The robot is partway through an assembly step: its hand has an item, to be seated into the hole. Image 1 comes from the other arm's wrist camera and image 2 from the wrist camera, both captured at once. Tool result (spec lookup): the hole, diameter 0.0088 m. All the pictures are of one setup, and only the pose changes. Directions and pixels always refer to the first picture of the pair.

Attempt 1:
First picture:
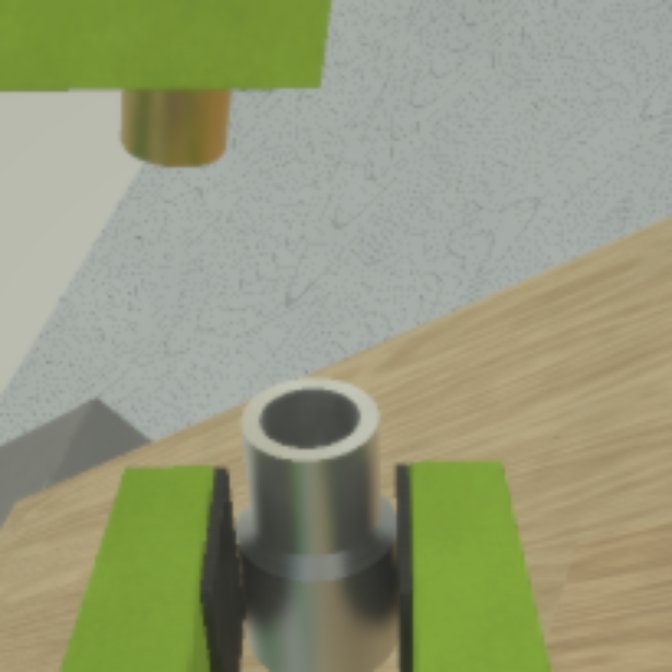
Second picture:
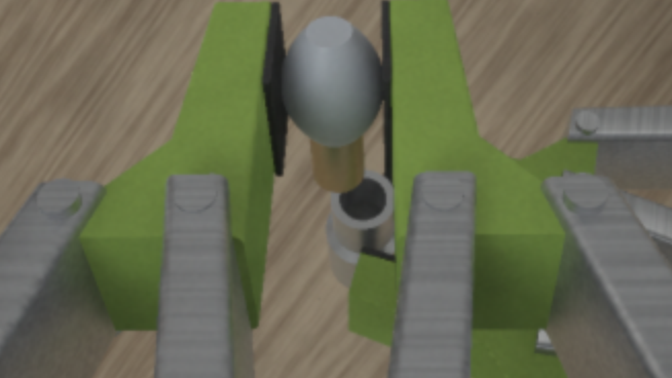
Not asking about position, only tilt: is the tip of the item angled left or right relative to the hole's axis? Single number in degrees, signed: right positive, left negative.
-10
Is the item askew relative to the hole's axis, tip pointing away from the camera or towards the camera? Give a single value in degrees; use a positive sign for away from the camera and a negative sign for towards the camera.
-2
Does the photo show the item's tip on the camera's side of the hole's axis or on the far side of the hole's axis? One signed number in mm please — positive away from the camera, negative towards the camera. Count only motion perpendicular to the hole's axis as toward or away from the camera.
1.9
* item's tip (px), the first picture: (173, 146)
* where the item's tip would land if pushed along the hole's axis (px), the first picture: (205, 414)
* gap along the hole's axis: 25.7 mm

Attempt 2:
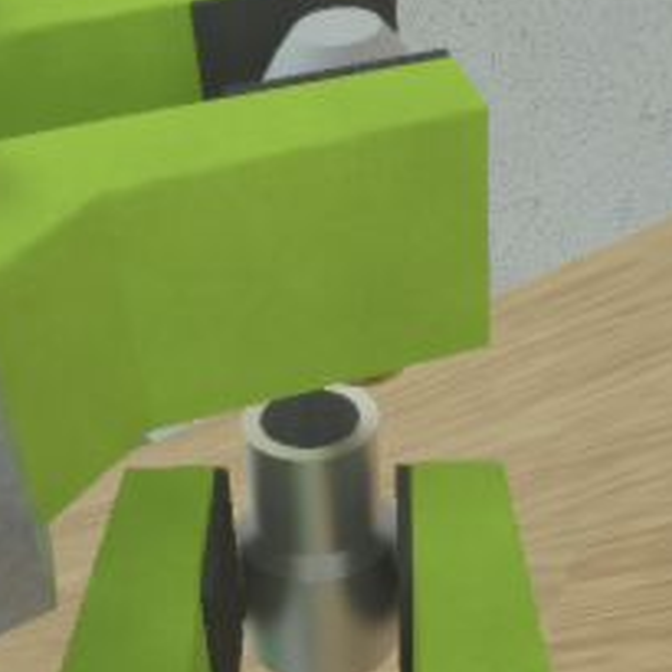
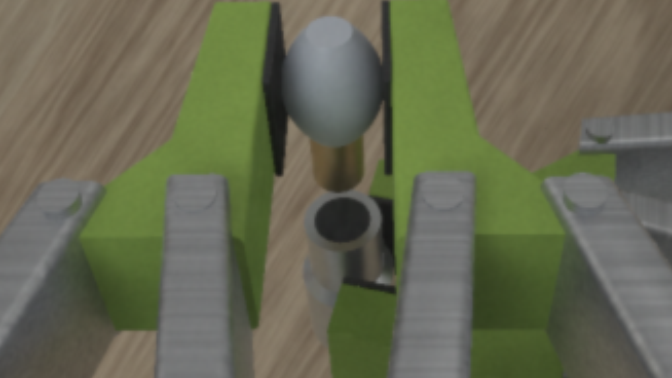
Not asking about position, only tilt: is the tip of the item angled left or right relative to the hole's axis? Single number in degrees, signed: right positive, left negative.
2
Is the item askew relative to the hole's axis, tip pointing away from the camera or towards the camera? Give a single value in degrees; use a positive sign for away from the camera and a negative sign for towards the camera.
2
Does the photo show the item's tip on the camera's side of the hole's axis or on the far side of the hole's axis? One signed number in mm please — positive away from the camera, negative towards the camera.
1.2
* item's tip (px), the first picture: (363, 358)
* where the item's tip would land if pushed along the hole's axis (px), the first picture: (365, 406)
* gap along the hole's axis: 5.1 mm

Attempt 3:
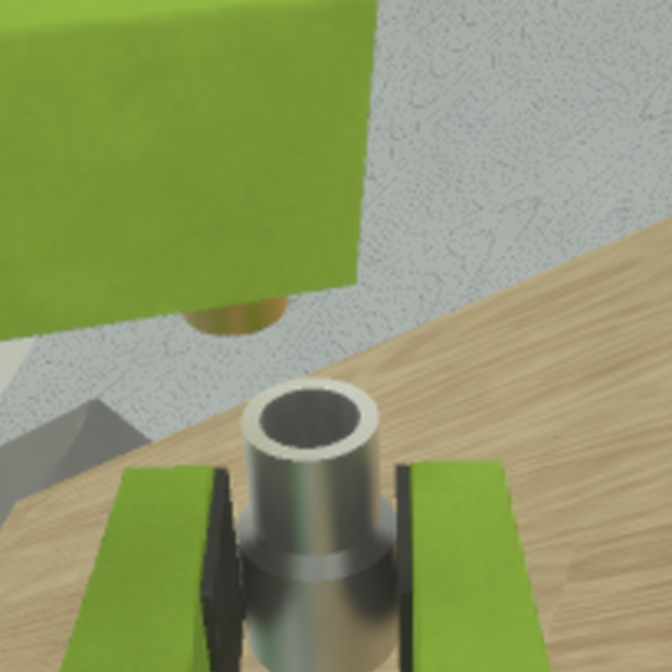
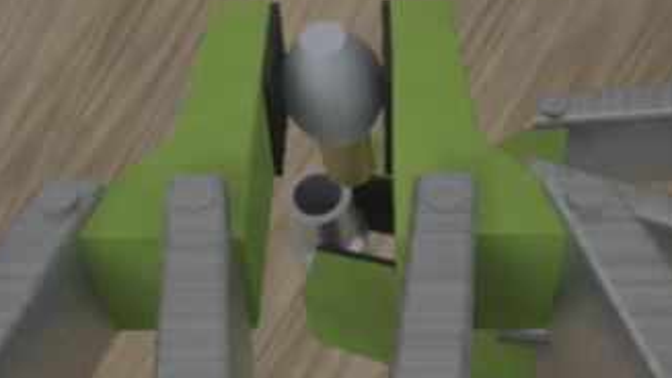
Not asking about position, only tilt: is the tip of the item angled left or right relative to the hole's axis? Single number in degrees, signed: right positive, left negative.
0
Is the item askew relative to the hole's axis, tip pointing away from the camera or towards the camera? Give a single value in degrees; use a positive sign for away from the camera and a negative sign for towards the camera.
0
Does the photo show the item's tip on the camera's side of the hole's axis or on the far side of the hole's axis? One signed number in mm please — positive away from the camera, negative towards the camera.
-9.4
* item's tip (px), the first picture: (234, 307)
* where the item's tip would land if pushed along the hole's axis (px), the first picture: (252, 490)
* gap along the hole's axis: 17.7 mm

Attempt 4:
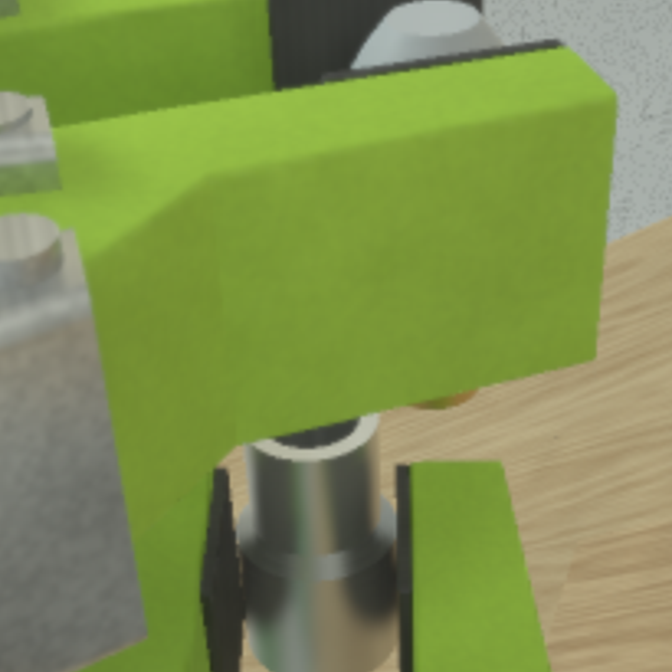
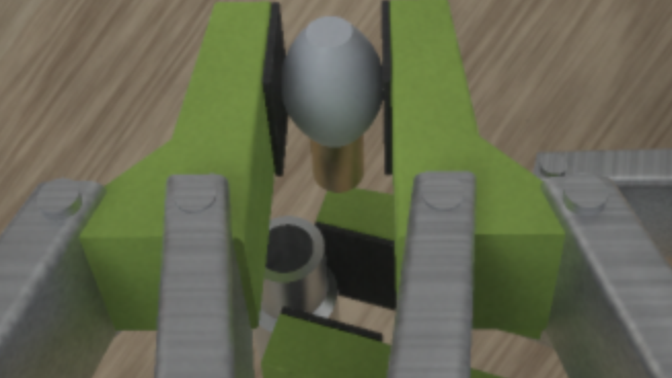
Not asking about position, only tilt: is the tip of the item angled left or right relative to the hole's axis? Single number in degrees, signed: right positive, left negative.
0
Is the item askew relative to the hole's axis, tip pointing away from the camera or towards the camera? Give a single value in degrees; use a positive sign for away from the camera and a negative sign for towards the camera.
0
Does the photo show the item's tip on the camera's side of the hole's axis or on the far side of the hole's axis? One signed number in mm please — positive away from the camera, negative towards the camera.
-6.1
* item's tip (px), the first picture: (432, 381)
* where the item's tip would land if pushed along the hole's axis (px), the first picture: (431, 456)
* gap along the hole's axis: 7.7 mm

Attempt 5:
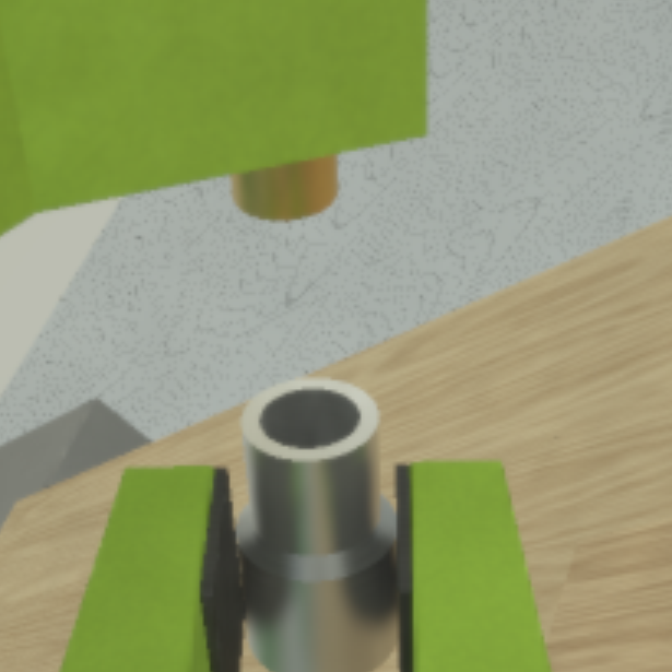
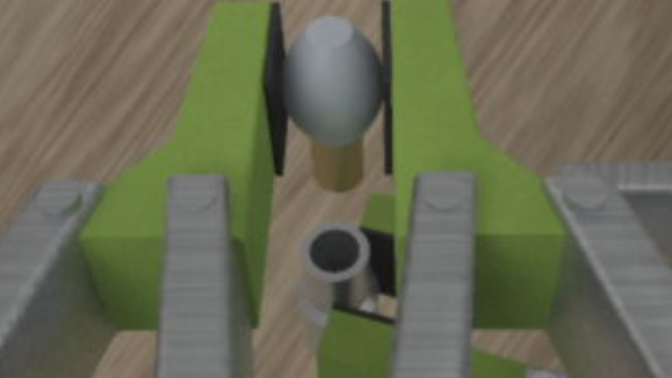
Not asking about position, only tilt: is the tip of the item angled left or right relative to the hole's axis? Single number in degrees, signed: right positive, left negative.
0
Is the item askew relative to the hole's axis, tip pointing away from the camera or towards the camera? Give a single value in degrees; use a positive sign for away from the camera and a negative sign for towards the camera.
0
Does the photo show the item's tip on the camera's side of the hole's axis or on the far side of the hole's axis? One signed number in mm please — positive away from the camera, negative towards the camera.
-2.0
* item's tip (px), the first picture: (285, 196)
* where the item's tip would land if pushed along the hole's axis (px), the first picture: (301, 432)
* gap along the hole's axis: 22.6 mm

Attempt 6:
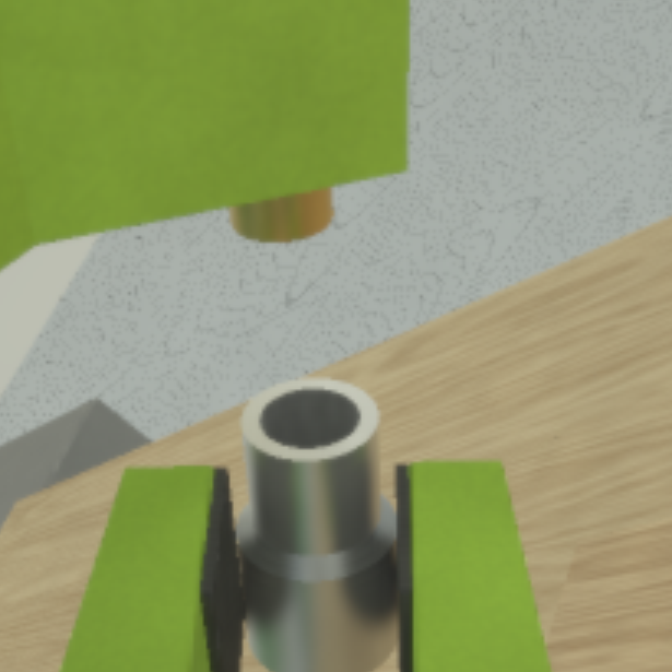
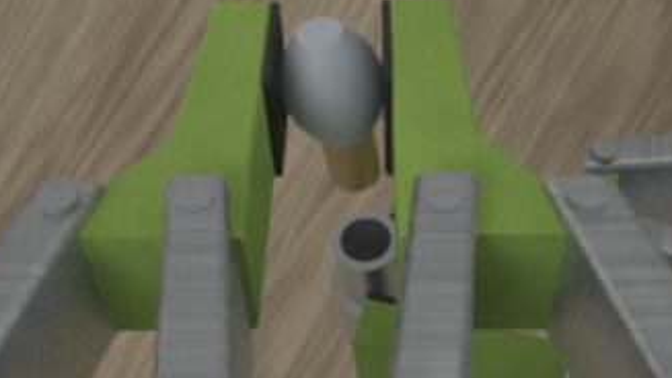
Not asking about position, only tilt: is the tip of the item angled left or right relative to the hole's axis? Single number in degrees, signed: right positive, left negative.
1
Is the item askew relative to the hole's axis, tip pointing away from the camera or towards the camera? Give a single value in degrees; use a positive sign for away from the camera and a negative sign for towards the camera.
-4
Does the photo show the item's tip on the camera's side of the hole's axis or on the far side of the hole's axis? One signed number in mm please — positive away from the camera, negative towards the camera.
-0.6
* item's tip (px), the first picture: (282, 221)
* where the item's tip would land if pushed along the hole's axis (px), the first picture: (296, 422)
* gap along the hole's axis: 19.8 mm
